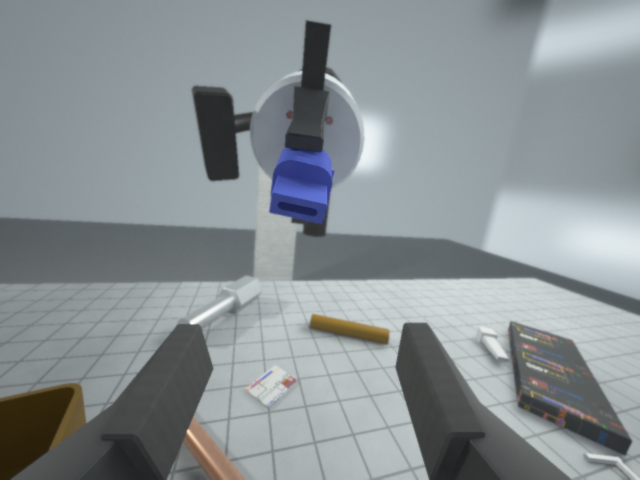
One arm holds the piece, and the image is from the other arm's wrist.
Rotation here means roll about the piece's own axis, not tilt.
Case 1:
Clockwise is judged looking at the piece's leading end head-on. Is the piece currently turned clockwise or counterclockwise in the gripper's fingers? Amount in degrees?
6° clockwise
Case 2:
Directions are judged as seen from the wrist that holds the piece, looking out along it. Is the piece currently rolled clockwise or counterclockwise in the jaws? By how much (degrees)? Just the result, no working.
6° counterclockwise
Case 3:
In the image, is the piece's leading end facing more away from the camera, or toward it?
toward
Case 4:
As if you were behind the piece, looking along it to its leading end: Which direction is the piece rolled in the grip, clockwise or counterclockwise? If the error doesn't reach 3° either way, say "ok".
counterclockwise
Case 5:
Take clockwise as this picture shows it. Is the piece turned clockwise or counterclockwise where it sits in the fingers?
clockwise
